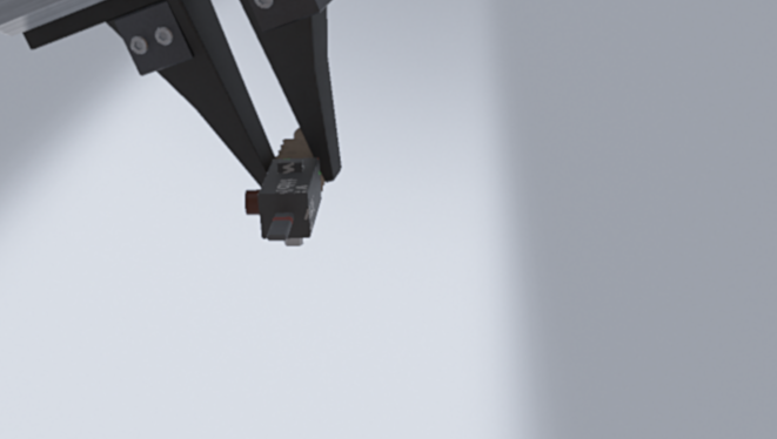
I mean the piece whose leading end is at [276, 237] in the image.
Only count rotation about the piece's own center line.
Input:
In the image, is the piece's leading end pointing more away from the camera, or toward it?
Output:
Toward

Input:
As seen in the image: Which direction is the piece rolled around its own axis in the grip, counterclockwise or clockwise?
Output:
Clockwise

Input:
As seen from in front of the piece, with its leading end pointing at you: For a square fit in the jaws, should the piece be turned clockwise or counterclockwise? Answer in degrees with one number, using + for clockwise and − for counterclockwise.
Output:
-19
